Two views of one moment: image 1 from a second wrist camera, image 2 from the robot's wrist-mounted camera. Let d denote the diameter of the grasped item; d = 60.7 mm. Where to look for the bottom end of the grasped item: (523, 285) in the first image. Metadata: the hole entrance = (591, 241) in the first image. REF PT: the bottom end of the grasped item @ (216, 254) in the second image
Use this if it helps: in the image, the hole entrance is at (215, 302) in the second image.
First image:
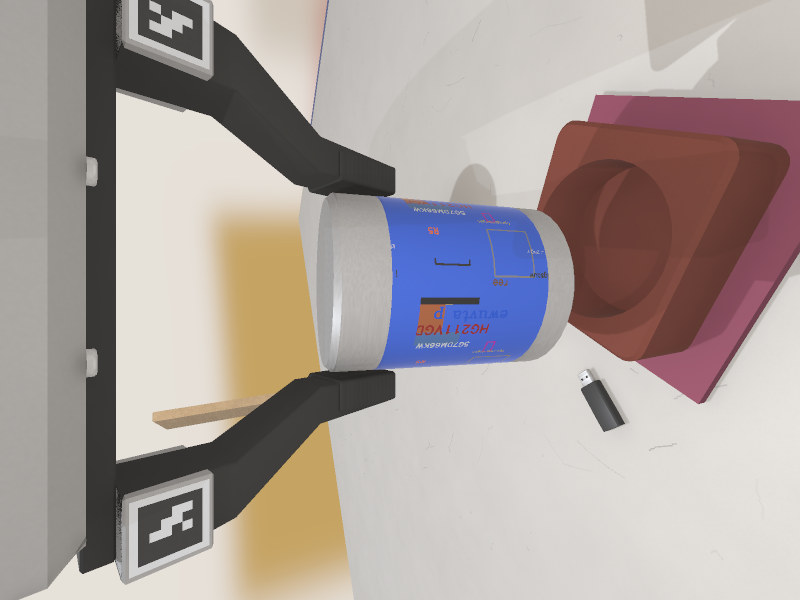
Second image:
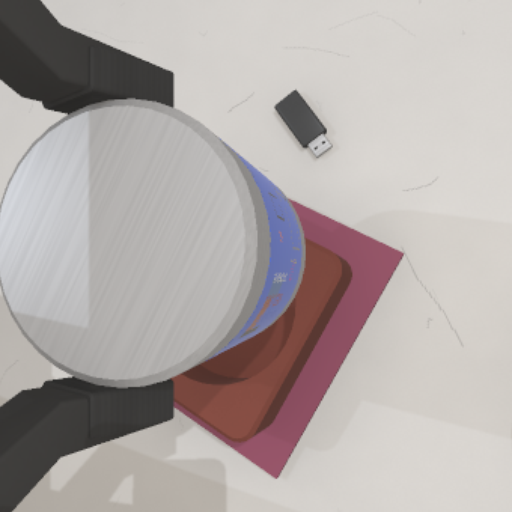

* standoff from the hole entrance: 27.3 mm
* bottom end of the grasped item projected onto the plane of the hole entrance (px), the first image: (573, 282)
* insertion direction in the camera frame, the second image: [0.41, 0.07, 0.91]
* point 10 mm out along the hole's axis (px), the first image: (573, 241)
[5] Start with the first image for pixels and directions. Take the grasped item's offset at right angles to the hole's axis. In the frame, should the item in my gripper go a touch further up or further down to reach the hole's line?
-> up
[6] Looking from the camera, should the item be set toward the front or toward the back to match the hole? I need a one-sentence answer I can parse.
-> It should be set toward the front.
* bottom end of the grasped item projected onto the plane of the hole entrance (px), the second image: (241, 261)
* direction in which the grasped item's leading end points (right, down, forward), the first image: [0.96, 0.00, 0.30]
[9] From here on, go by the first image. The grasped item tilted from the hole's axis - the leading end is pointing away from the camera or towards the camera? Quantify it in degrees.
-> towards, 5°
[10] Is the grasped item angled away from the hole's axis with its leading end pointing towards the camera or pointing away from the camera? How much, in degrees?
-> towards, 5°
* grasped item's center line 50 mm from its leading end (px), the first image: (407, 284)
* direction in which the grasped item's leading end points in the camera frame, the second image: [0.33, 0.00, 0.94]
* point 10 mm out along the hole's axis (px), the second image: (205, 302)
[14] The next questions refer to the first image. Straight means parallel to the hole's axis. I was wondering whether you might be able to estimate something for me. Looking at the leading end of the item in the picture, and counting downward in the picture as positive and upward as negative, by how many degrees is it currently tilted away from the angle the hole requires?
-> +4°
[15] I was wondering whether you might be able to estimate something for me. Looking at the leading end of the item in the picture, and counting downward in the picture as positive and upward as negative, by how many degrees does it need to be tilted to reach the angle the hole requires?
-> -4°
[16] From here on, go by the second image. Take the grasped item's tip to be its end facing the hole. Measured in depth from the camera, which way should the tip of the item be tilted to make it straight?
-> Toward the camera
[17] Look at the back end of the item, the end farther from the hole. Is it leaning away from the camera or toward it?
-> Toward it
